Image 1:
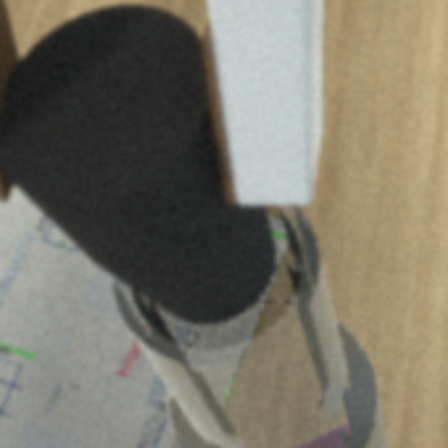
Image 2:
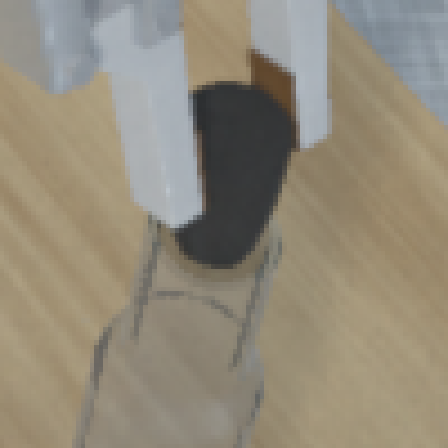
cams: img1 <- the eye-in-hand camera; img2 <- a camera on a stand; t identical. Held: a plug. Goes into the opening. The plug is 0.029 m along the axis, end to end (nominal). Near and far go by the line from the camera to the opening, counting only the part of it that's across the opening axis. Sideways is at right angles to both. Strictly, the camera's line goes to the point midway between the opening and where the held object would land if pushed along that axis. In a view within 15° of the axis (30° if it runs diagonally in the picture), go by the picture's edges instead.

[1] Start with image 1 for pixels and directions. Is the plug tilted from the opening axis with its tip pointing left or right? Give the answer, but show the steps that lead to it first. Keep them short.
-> Tip at (212, 262)
20 mm back along its center line: (139, 157)
If it were straight, that would be at (166, 150)
The difference has a component of 27.8 px left
At about 12.65 px/mm, that's 27.8 / 12.65 = 2.2 mm
Its back end leans asin(2.2 / 20) = 6° that way, so its tip points right
Answer: right
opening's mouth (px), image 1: (214, 266)
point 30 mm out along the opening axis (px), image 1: (140, 83)
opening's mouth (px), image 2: (214, 234)
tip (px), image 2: (215, 231)
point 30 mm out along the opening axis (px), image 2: (245, 115)
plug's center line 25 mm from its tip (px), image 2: (230, 145)
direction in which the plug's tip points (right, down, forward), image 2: [0.06, 0.63, 0.78]
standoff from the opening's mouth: 0.8 mm
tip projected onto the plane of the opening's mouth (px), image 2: (214, 234)
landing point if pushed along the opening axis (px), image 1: (213, 266)

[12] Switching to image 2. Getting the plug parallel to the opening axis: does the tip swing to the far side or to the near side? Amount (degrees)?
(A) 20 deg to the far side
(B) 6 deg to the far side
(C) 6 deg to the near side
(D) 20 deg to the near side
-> C

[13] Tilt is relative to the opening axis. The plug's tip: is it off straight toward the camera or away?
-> Away, by 6°.
